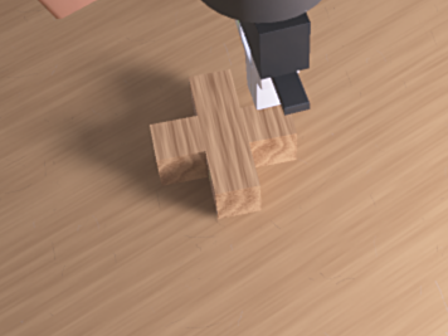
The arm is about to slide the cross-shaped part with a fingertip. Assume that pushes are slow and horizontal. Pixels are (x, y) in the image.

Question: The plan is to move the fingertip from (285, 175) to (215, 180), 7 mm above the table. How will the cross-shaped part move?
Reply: It slides, and turns clockwise by about 25° (seen from above).
